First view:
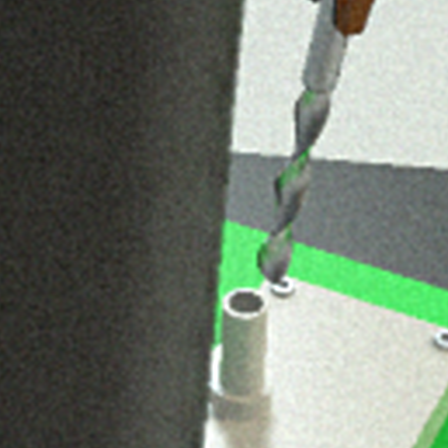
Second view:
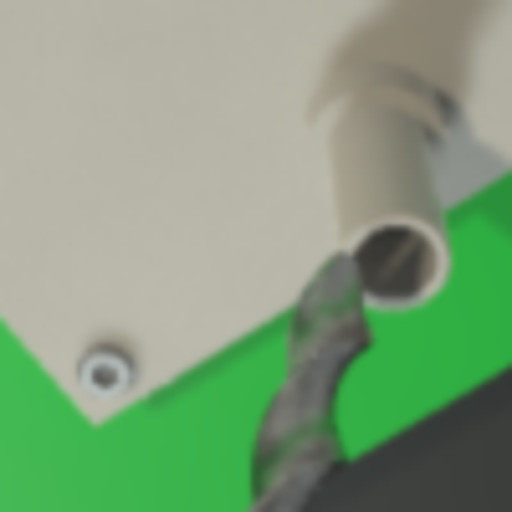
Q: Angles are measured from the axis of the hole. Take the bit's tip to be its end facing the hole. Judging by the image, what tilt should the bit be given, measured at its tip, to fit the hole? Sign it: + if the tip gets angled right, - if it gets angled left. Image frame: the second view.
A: -10°
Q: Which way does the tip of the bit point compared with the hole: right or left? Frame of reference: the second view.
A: Right
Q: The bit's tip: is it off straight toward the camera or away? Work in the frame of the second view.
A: Away, by 2°.
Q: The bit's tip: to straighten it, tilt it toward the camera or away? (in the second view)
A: Toward, by 2°.
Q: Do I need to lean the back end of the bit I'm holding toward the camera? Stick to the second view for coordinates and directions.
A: No.
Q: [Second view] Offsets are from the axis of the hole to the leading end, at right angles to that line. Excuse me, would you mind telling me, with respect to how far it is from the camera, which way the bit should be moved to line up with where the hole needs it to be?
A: Farther from the camera
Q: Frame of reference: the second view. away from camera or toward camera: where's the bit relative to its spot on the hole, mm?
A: toward camera, 1.9 mm
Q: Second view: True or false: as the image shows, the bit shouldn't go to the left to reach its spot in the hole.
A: True
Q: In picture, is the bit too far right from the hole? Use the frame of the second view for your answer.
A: No
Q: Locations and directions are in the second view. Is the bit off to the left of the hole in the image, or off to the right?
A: It's off to the left.
